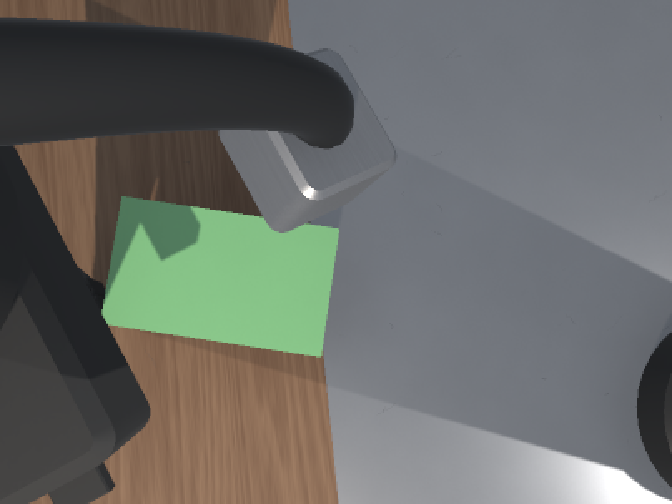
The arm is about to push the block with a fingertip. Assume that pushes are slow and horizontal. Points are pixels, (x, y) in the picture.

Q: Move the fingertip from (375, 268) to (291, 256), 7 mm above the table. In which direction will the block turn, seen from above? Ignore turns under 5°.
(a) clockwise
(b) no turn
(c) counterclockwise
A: c
